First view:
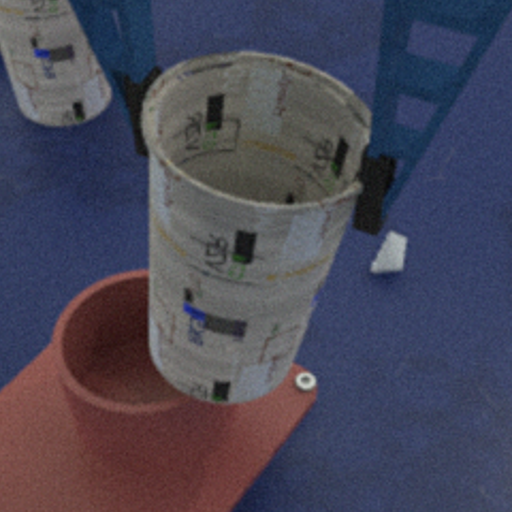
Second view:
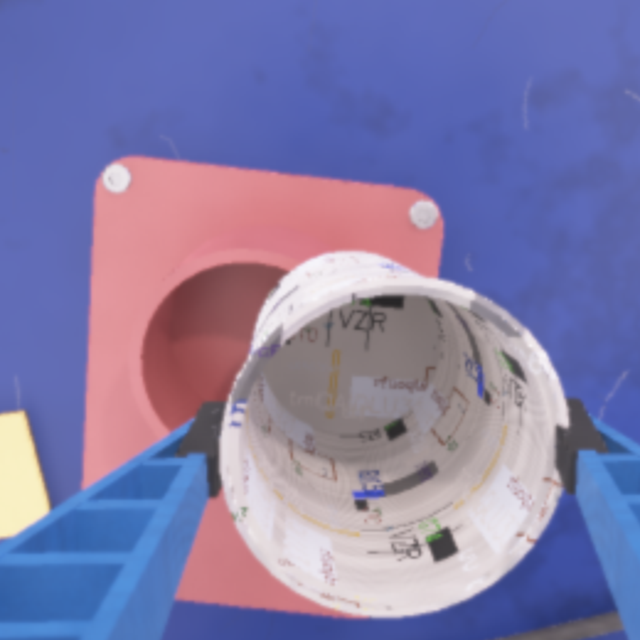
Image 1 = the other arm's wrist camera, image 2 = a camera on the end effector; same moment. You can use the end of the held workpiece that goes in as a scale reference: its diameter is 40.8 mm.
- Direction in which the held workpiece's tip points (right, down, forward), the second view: [-0.14, -0.18, 0.97]
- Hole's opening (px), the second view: (248, 367)

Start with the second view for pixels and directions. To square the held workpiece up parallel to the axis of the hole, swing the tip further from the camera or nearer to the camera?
Nearer

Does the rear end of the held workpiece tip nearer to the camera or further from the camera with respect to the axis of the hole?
Nearer
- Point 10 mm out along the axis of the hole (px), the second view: (242, 381)

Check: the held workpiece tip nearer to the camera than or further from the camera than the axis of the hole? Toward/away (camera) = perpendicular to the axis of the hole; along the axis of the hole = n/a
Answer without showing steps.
Nearer

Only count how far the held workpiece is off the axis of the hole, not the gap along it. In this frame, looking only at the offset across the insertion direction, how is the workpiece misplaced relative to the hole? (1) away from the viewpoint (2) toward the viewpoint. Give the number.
2

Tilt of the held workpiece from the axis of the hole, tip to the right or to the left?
Left

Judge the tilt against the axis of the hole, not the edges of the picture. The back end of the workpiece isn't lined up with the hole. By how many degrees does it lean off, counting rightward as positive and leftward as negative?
+6°
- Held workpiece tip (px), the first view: (222, 343)
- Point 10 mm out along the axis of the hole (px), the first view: (140, 313)
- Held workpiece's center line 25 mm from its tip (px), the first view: (233, 282)
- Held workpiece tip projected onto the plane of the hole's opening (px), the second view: (350, 341)
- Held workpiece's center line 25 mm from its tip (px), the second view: (362, 373)
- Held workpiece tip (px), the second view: (349, 345)
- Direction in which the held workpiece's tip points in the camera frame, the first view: [-0.15, 0.55, 0.82]
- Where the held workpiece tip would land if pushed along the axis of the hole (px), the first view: (222, 350)

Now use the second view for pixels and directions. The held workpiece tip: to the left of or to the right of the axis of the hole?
Right

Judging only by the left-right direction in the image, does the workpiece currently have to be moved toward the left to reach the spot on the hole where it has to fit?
Yes
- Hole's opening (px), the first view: (144, 336)

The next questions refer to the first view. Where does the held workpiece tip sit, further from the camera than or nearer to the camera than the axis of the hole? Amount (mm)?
Nearer, 8.2 mm

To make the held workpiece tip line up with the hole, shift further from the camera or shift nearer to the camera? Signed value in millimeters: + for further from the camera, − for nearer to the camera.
8.2
